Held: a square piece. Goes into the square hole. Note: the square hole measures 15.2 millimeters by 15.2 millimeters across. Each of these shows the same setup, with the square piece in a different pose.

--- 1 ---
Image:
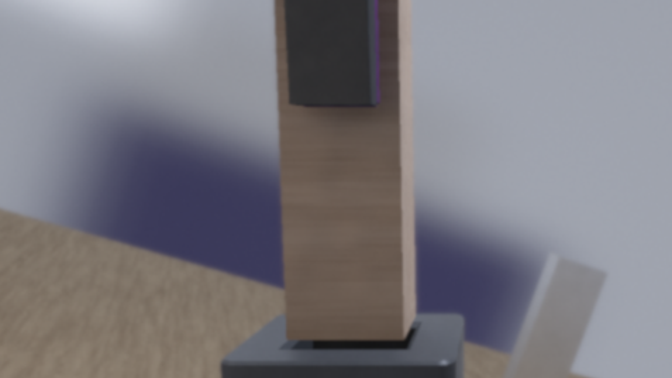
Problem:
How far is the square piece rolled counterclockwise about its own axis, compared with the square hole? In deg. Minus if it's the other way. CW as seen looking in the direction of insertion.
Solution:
0
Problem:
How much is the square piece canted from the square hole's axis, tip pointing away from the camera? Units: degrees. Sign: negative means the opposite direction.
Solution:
0
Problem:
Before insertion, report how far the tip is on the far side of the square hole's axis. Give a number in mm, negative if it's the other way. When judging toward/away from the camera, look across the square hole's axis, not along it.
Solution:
0
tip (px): [355, 327]
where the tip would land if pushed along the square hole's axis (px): [355, 334]

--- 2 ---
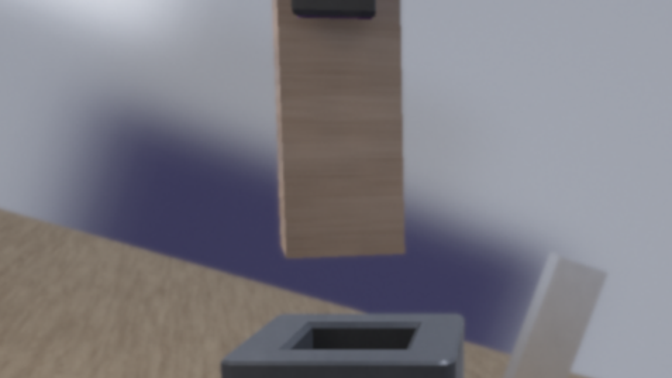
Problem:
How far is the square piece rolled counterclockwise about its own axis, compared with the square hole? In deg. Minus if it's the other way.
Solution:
17
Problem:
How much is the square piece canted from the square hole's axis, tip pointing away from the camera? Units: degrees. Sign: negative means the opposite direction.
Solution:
0
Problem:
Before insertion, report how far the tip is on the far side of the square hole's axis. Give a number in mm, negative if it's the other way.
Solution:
2
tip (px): [340, 248]
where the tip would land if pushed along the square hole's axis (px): [342, 332]

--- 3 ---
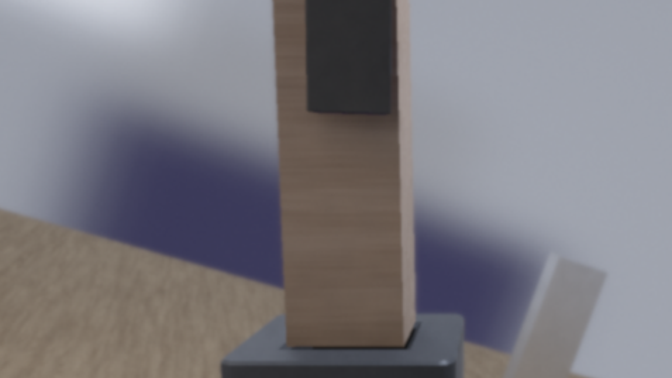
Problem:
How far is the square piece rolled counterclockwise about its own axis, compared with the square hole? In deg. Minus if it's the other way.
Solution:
0
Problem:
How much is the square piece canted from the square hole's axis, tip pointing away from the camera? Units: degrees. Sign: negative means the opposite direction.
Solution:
0
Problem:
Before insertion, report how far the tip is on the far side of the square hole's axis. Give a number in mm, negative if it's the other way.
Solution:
0
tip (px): [355, 333]
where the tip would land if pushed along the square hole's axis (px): [355, 334]

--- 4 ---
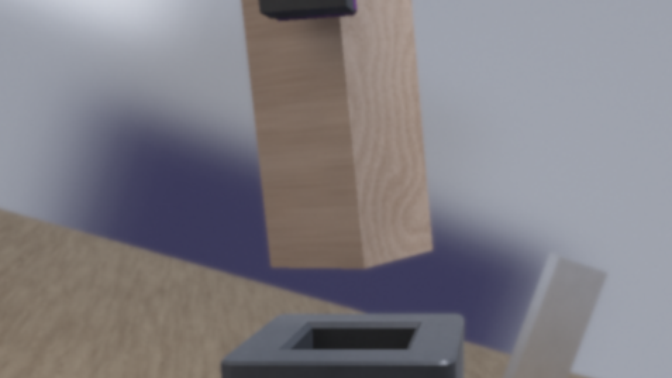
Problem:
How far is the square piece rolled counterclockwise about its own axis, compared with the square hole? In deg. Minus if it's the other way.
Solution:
-29
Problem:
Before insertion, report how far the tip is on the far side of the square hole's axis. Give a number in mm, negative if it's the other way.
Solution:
-3
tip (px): [354, 258]
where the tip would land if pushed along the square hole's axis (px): [356, 338]

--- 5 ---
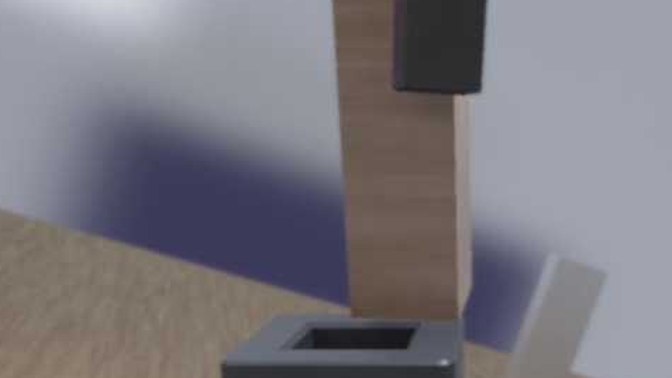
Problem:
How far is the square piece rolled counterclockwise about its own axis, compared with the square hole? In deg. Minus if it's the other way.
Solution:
-5
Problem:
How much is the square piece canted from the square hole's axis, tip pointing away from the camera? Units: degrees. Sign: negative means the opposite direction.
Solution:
9
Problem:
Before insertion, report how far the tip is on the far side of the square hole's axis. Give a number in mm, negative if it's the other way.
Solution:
7
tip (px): [414, 301]
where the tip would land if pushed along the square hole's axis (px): [414, 321]

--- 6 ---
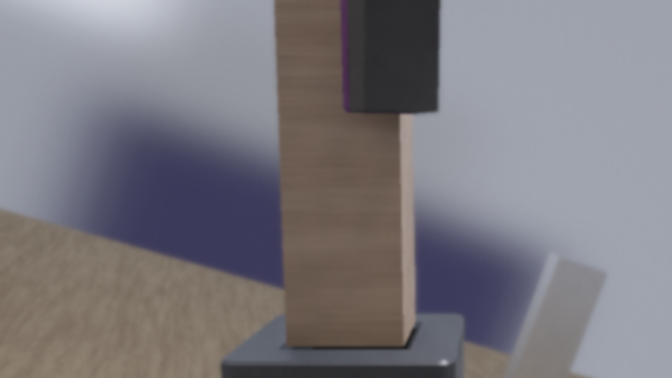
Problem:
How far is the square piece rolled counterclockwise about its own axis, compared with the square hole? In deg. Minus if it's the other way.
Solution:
0
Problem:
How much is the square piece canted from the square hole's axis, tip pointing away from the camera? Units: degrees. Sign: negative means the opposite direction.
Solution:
0
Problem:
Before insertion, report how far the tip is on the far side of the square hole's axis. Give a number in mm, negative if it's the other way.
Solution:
0
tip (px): [355, 333]
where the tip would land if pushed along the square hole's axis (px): [355, 334]
